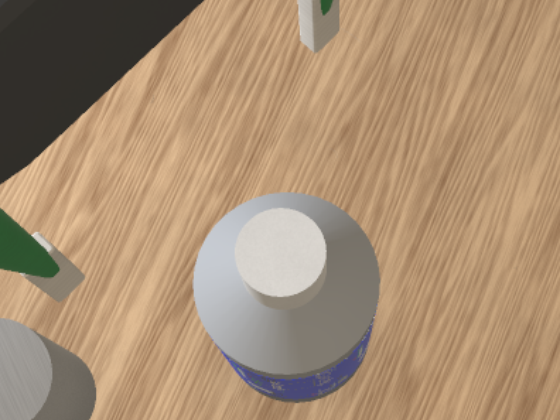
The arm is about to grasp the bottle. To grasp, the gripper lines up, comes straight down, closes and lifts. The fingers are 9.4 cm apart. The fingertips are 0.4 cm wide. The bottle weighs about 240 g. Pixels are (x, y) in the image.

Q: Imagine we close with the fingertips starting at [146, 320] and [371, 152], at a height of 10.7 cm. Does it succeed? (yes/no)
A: no
